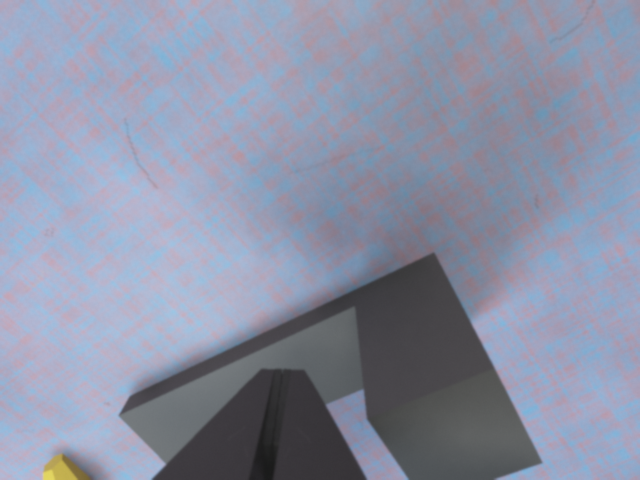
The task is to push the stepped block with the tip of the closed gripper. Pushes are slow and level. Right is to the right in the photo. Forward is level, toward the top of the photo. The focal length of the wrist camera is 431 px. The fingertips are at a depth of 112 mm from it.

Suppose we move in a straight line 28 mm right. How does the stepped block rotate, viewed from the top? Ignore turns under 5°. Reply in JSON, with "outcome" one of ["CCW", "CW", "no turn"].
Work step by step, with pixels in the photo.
The push goes from [283, 390] to [390, 391].
In the photo, it goes mostly right.
The center of mass is at [355, 371]. Projected to the push's height, it's at [360, 429].
The push's line passes above the center of mass.
Pushing right, above the center of mass, turns it clockwise.
Answer: {"outcome": "CW"}
